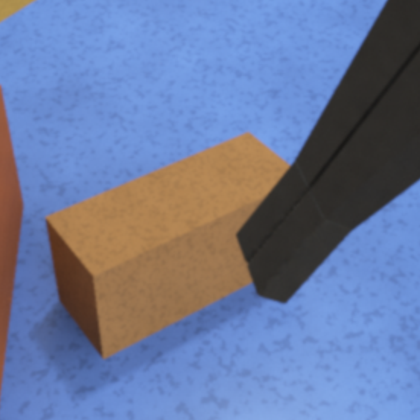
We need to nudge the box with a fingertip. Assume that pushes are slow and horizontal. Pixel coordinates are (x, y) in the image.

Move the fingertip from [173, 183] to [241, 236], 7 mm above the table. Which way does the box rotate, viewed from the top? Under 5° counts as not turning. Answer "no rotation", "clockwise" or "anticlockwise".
clockwise
